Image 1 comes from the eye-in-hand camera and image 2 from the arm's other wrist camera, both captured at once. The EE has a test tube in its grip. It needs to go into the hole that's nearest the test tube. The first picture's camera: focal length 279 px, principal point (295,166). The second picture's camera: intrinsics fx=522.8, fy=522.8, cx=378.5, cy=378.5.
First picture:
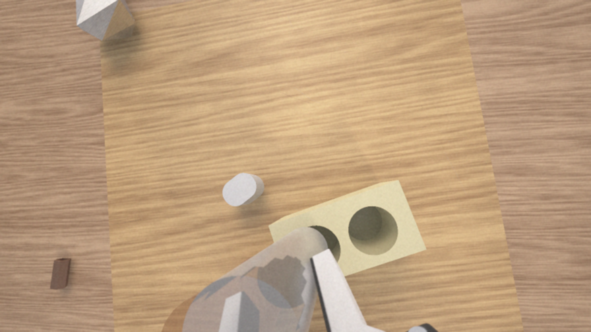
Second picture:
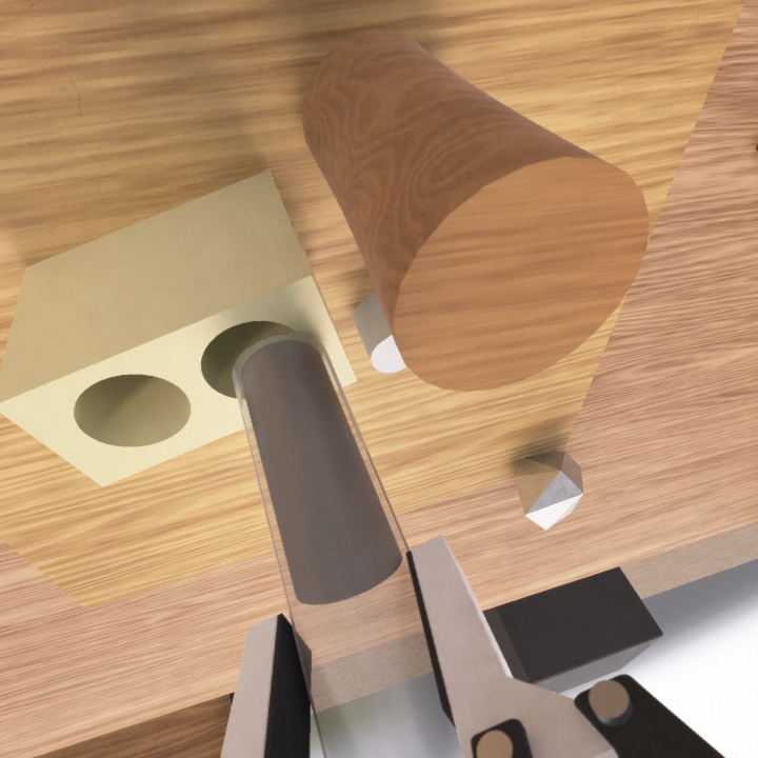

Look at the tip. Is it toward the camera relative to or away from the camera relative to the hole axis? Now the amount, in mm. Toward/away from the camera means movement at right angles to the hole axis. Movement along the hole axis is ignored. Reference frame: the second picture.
Away, 1 mm
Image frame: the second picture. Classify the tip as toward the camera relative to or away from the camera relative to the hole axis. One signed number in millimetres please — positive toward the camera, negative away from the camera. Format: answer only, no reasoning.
-1
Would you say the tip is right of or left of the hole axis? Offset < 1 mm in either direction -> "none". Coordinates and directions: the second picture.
Right
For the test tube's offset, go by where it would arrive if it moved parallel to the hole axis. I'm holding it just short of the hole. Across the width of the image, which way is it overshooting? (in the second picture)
To the right.
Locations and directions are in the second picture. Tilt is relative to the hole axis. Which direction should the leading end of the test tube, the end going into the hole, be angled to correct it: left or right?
right
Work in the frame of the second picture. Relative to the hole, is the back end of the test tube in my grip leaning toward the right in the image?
Yes
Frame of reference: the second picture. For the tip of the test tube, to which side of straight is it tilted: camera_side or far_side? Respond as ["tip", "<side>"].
["tip", "camera_side"]
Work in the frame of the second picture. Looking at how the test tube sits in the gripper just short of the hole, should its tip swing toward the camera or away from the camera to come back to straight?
Its tip should swing 2° away from the camera.
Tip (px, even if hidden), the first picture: (305,249)
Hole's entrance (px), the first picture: (316,249)
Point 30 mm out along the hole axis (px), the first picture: (314,261)
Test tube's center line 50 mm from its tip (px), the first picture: (292,267)
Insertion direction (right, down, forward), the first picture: [0.12, 0.09, 0.99]
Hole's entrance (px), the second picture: (256,362)
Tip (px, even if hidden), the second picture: (281,367)
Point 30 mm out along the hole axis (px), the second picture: (273,440)
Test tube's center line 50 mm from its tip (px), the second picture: (328,512)
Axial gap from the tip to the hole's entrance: 3 mm
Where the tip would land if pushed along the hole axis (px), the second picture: (279,360)
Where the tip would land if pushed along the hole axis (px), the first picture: (306,248)
